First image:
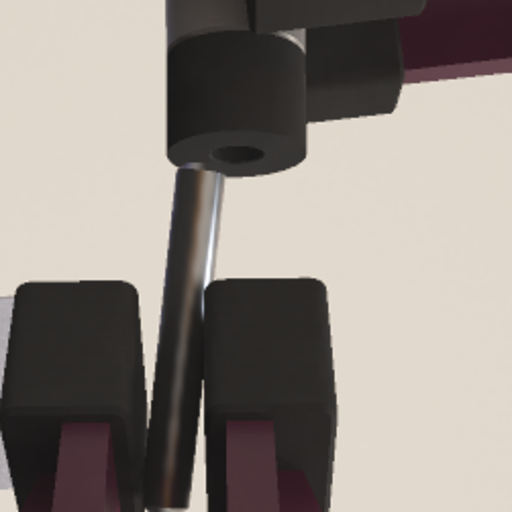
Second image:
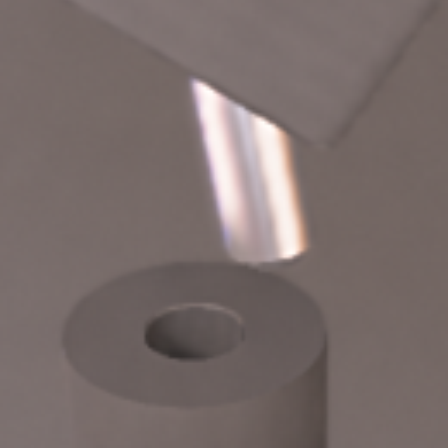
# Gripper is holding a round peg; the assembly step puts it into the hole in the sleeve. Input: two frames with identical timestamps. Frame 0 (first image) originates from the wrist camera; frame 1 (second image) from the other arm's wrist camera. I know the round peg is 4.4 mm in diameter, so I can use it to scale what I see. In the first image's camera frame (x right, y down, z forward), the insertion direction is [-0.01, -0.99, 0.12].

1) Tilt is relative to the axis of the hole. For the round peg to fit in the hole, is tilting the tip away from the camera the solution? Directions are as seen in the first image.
Yes
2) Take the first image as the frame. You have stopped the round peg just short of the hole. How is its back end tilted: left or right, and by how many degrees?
Left, 7.0°
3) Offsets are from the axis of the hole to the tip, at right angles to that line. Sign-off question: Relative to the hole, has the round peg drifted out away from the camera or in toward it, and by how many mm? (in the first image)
In toward the camera, 3.9 mm
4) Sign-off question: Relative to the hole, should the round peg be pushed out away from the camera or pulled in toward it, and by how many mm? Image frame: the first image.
Out away from the camera, 3.9 mm
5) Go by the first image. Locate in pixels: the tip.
(201, 165)
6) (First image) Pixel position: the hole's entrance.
(236, 155)
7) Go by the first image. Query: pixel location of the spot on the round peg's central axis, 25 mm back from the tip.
(171, 444)
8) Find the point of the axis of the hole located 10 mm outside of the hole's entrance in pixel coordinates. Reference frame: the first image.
(238, 261)
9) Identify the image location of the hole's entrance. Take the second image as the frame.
(194, 331)
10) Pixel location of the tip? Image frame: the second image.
(274, 256)
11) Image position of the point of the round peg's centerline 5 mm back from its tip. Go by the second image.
(255, 159)
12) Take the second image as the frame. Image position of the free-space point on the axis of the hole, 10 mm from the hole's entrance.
(184, 144)
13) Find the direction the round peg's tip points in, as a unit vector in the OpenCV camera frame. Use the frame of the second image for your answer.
[0.17, 0.80, 0.57]
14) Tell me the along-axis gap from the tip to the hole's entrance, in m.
0.0022 m
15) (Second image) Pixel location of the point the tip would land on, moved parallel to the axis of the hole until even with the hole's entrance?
(275, 295)
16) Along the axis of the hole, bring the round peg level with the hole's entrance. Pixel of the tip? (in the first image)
(201, 141)
